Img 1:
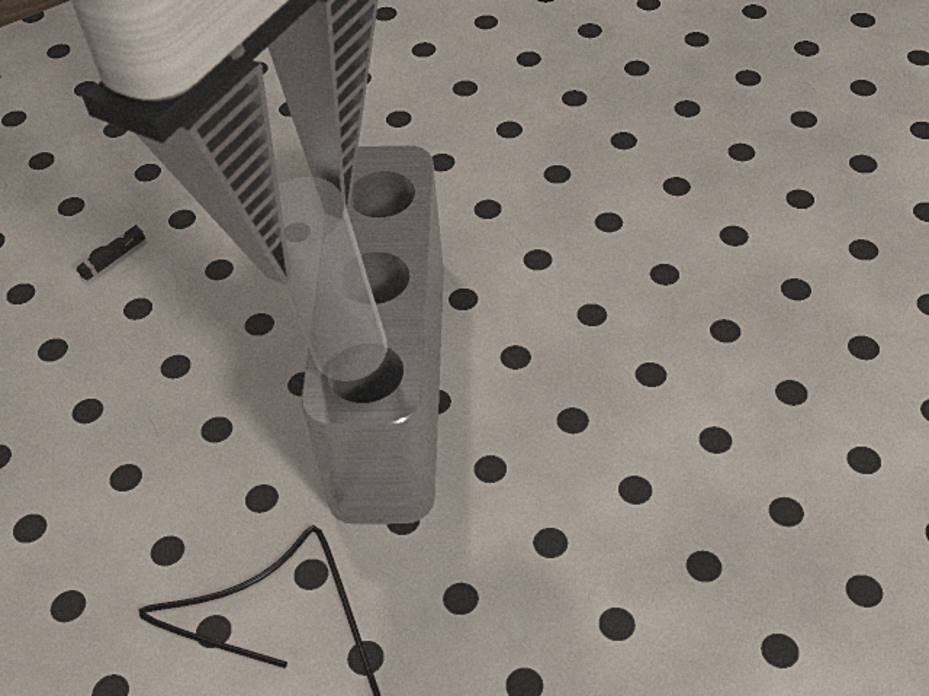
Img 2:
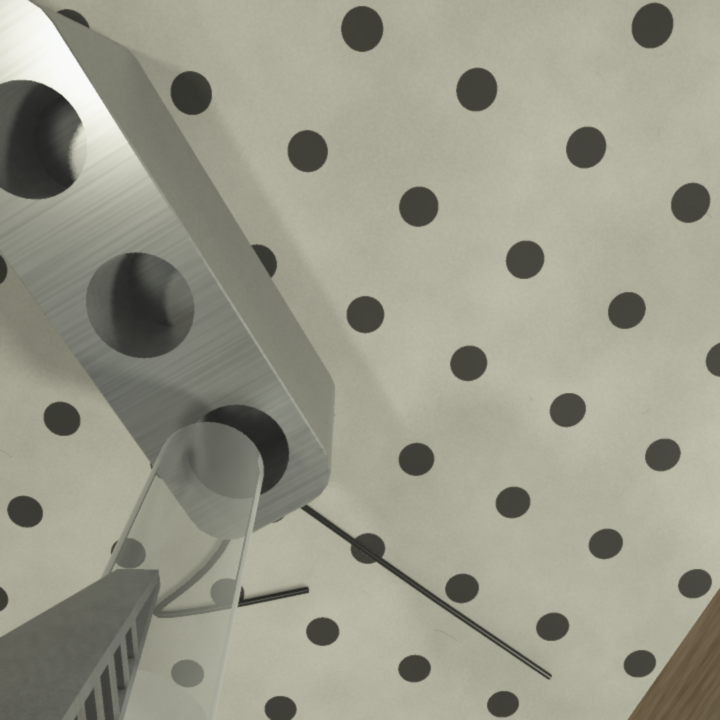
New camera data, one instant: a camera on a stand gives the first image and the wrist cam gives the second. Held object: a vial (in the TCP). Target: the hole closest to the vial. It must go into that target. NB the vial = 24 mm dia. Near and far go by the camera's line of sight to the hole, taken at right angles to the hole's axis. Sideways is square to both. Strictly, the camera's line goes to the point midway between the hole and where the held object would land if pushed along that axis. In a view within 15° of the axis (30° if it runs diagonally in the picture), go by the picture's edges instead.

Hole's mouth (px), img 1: (365,372)
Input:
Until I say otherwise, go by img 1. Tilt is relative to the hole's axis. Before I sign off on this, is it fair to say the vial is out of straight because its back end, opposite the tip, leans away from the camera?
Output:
No
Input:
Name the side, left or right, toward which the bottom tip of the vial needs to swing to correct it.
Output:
left
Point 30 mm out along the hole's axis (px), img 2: (216,511)
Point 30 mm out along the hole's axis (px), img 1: (354,312)
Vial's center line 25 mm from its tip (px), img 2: (190,532)
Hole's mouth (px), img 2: (238,452)
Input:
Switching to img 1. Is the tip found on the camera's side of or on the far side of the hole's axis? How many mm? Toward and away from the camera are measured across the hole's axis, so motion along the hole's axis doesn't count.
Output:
3.4 mm to the far side
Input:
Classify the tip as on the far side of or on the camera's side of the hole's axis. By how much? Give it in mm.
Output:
3.4 mm to the far side
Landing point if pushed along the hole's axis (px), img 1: (353,366)
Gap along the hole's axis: 8.3 mm
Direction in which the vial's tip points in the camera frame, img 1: [0.11, 0.54, 0.83]
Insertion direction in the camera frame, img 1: [0.05, 0.63, 0.78]
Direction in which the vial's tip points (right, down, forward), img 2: [-0.02, -0.39, 0.92]
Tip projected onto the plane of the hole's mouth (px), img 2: (218,452)
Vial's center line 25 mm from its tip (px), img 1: (334,306)
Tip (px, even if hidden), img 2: (211,466)
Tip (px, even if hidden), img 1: (350,350)
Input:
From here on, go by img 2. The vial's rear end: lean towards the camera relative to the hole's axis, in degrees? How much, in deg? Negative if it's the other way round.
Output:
-6
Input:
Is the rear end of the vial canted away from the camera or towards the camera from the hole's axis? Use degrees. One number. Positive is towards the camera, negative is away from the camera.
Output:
-6
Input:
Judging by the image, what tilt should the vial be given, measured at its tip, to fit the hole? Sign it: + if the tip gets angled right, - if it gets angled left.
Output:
3°
